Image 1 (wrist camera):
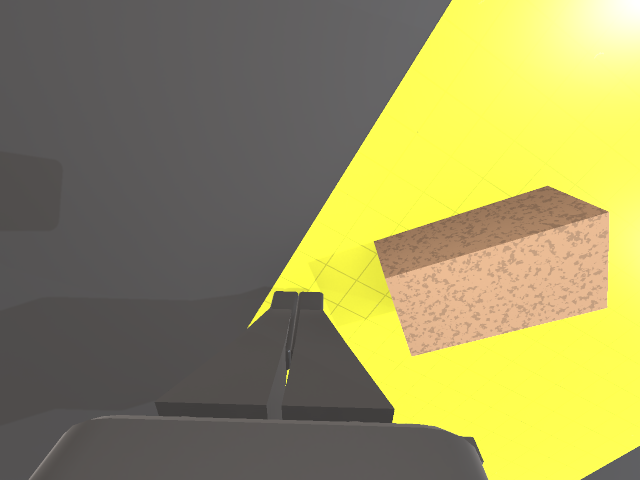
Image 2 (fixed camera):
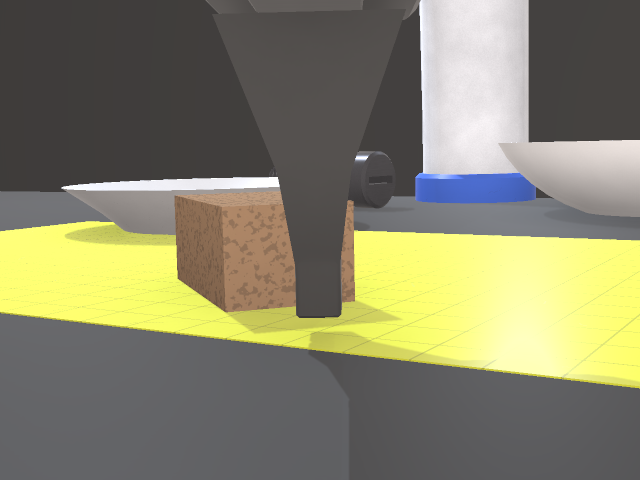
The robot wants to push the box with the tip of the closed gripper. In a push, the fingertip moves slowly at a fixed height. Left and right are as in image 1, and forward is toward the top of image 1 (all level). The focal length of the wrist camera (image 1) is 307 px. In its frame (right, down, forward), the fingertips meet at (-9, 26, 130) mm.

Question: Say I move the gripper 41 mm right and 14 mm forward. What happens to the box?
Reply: It slides along with almost no turn.

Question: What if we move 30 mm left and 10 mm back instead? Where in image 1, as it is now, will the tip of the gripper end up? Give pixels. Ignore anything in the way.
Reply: (231, 318)

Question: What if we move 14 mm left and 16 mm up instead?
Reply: (256, 326)

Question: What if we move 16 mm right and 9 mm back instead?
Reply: (336, 318)
